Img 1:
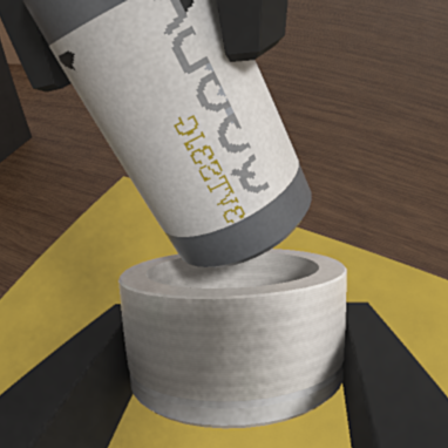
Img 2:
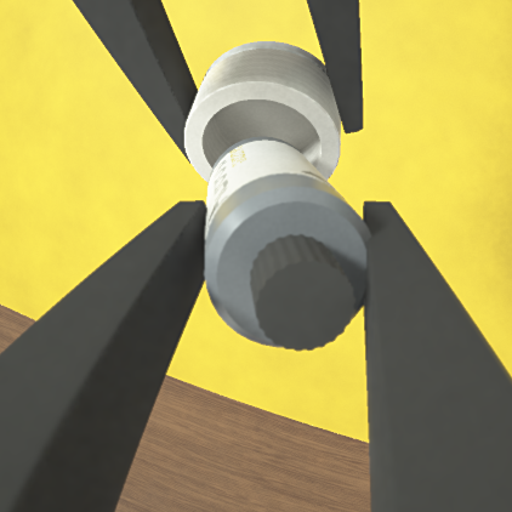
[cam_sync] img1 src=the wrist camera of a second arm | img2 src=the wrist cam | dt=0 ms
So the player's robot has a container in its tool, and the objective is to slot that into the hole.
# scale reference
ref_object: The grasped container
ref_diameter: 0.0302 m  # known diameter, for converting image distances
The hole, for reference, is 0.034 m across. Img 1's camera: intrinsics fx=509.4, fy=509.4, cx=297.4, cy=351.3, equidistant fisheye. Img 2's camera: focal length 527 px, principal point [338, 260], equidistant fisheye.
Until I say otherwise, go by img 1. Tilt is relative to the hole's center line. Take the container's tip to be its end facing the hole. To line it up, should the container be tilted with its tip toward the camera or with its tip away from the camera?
Tilt it 24° with its tip toward the camera.
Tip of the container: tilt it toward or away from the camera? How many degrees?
Toward, 24°
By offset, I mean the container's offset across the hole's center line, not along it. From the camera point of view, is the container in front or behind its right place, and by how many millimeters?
Behind, 8 mm
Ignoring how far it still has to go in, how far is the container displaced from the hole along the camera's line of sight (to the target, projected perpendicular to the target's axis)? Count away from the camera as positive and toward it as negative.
+8 mm
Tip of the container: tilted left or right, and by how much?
Right by 23°
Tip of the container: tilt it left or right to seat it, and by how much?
Left by 23°
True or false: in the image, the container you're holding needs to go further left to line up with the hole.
True
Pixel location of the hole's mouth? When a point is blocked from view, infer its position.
[232, 267]
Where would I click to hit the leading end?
[246, 225]
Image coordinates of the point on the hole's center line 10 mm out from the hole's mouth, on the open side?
[231, 216]
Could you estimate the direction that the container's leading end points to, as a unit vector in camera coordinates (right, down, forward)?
[0.35, 0.63, 0.69]
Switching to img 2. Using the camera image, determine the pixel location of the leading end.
[261, 188]
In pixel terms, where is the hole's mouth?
[261, 148]
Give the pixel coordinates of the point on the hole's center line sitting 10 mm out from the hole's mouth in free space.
[256, 172]
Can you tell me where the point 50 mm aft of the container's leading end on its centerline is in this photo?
[283, 248]
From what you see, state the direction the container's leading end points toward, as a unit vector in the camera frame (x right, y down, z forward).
[-0.22, -0.36, 0.91]
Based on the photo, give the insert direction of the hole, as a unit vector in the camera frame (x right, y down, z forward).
[0.02, -0.78, 0.62]
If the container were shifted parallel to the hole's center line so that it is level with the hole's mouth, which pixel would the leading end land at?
[263, 171]
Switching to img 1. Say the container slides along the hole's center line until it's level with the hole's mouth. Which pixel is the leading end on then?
[247, 259]
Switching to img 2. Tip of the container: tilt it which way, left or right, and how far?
7° to the right
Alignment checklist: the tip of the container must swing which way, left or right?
right
